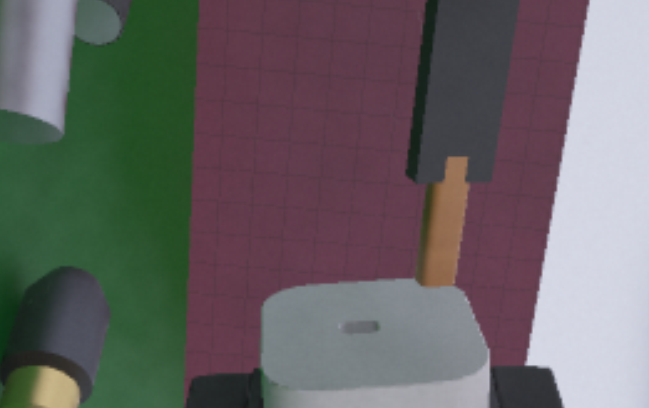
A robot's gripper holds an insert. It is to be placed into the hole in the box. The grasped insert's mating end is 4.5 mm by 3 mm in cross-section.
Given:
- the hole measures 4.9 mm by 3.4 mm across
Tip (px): (434, 281)
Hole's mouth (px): (359, 327)
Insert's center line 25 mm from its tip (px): (464, 63)
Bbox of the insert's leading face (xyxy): [414, 276, 454, 287]
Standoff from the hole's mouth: 6.9 mm
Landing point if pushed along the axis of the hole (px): (434, 335)

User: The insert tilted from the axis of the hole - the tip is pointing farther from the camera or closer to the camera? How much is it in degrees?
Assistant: Closer, 1°

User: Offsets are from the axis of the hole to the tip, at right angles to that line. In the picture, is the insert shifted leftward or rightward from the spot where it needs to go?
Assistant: It's shifted rightward.

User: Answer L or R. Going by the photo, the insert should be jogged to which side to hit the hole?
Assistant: L

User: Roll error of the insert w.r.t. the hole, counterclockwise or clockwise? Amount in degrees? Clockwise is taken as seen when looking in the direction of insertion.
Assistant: Unclear from this view: probably between 4° counterclockwise and 35° counterclockwise. A closer look or another angle would help.

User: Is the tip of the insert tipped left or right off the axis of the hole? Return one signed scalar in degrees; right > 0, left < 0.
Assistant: -7

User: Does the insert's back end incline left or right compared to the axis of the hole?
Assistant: Right

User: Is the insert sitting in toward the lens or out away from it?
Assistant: in

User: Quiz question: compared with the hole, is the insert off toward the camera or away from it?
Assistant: Toward it
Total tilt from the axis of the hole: 8°
